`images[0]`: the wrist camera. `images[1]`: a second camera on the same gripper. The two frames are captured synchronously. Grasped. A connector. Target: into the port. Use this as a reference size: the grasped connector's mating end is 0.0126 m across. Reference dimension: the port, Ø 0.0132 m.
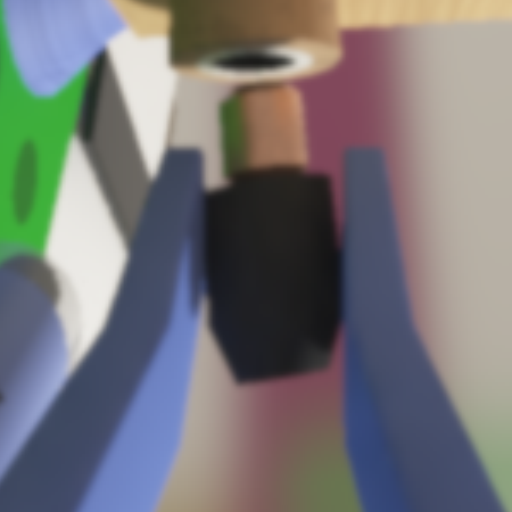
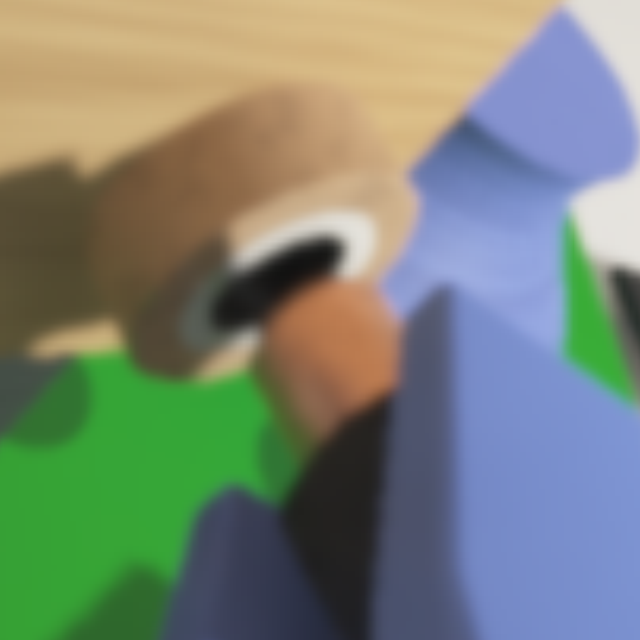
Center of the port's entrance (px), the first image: (254, 63)
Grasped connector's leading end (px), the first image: (258, 87)
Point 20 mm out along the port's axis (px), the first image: (255, 205)
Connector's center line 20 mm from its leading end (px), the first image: (270, 232)
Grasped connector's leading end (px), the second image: (305, 314)
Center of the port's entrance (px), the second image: (280, 282)
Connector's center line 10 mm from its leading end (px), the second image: (362, 412)
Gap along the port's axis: 3.6 mm
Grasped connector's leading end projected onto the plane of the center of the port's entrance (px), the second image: (287, 279)
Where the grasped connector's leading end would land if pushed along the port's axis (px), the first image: (258, 63)
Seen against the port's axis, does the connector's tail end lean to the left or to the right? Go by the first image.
Right
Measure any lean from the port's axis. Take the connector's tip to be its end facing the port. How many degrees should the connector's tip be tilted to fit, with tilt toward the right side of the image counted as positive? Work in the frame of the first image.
5°
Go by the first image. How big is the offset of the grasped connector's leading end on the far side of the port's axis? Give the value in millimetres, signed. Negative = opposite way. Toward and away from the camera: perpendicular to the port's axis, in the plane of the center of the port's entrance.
0.4
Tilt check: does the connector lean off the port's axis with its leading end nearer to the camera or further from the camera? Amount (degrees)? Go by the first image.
1° further
